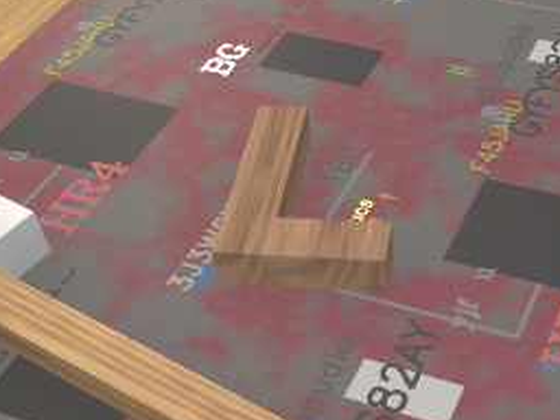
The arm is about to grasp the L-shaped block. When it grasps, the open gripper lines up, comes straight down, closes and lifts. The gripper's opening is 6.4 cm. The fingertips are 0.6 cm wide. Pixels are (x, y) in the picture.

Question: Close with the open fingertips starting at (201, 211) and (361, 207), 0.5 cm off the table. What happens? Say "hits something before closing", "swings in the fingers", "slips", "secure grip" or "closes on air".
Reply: secure grip
